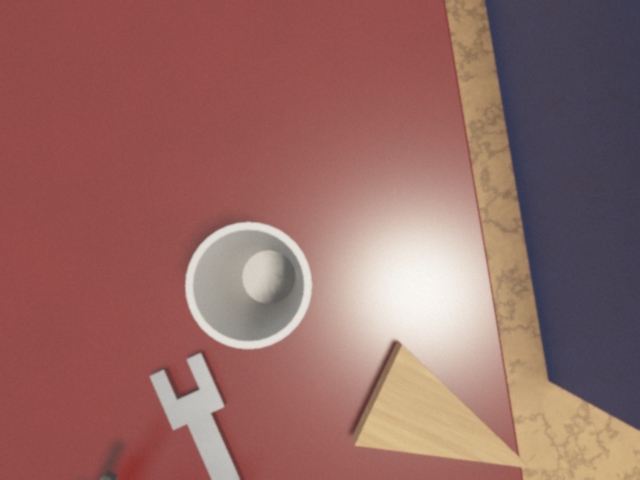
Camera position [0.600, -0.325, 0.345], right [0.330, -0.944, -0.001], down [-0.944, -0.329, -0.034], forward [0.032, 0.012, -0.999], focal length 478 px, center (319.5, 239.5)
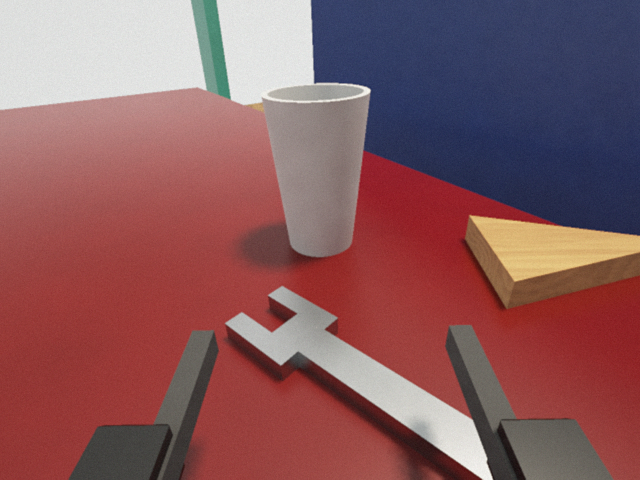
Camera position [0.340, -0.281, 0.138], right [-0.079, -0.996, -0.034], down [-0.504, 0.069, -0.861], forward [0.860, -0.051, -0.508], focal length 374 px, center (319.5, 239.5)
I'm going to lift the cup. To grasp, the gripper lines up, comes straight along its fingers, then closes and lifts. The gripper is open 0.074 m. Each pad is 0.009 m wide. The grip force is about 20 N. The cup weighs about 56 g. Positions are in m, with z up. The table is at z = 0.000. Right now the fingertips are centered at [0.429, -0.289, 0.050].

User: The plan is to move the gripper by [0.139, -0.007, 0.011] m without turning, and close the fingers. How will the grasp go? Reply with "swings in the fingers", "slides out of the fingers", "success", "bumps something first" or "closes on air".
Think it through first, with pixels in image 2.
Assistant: Open fingertips: [259, 163] and [377, 159]
Their height above the table: 0.061 m
Way in: clear.
The fingers overlap it by 0.022 m from their tips.
Width at the pads: 0.054 m
Once gripped, the pads press on it about 20° from head-on.
Weight: about 56 g
Center of mass: [318, 175]
The pads can hold that.
Answer: success

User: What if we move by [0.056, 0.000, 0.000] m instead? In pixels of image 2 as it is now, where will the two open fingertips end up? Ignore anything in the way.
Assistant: [236, 247] and [399, 243]

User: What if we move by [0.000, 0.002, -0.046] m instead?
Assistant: [231, 425] and [423, 422]

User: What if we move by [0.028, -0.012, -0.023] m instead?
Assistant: [264, 326] and [440, 322]

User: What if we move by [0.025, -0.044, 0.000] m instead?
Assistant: [341, 282] and [533, 278]

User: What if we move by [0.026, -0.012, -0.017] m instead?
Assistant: [263, 319] and [445, 315]
